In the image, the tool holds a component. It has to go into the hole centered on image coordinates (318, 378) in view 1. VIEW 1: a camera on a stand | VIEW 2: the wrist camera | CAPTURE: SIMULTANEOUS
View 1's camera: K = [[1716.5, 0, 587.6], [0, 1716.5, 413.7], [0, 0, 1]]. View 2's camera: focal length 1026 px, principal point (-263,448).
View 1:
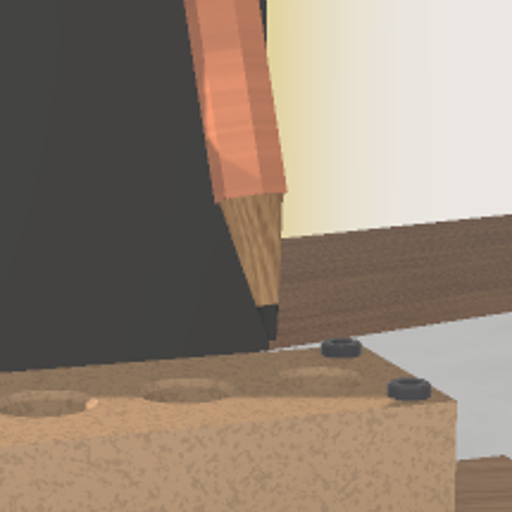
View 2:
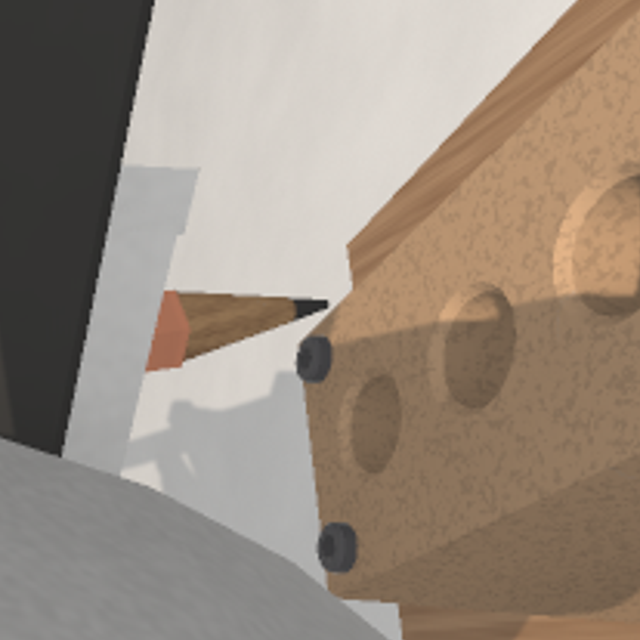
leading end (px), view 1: (272,340)
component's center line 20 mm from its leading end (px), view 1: (252,205)
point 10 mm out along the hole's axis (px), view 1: (318,316)
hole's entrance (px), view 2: (367,423)
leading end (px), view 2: (326,304)
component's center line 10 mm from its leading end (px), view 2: (251,315)
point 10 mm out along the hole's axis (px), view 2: (289,417)
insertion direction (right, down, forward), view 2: [0.99, 0.08, -0.07]
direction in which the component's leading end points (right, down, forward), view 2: [0.98, -0.15, 0.09]
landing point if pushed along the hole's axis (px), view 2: (404,309)
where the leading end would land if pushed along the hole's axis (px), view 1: (273,402)
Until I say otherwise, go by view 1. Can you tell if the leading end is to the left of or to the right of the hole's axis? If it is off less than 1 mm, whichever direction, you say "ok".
left
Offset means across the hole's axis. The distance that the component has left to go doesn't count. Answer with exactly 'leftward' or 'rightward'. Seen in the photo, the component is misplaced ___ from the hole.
leftward
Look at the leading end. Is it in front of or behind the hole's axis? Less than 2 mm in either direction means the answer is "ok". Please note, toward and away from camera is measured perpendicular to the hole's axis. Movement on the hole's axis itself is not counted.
in front
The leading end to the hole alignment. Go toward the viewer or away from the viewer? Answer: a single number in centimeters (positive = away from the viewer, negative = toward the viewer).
1.4
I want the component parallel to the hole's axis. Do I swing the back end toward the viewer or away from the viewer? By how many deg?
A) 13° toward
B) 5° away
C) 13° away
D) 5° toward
A
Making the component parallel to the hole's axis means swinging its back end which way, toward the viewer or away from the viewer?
toward
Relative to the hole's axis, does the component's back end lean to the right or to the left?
left
